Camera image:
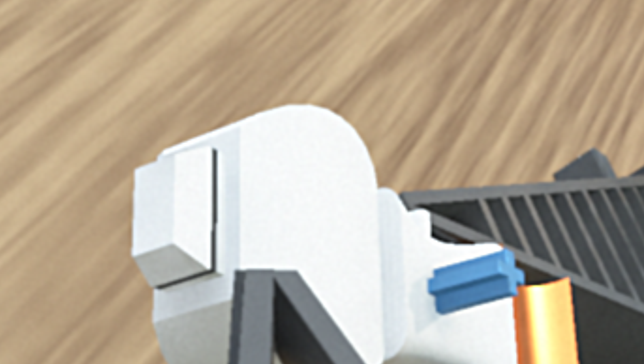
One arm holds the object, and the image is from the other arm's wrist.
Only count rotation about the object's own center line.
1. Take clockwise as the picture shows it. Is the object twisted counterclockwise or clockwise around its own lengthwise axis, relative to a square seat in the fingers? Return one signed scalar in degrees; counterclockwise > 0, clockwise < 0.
-19
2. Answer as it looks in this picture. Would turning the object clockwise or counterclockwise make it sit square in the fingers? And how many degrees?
19° counterclockwise
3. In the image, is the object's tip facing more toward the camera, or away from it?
toward
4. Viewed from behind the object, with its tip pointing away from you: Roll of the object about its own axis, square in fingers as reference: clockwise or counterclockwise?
counterclockwise
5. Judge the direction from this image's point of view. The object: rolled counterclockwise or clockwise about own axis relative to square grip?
clockwise
